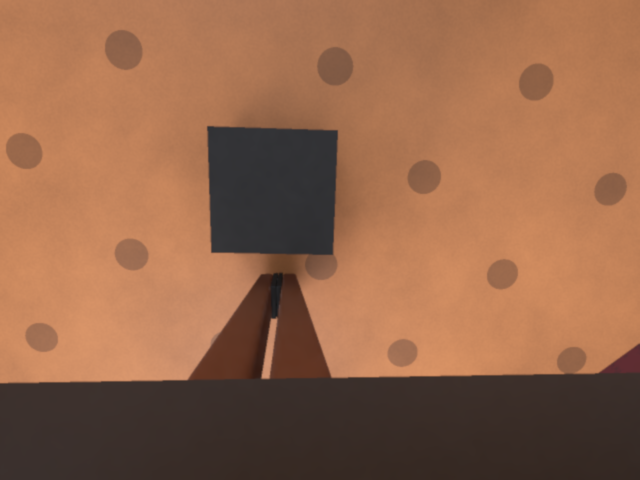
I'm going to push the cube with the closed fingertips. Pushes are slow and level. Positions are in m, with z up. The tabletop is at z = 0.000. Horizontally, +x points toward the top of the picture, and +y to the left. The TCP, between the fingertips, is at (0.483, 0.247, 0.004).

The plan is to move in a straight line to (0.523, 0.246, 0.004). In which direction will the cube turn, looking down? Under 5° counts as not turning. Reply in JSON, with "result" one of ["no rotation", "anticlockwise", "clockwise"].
{"result": "no rotation"}
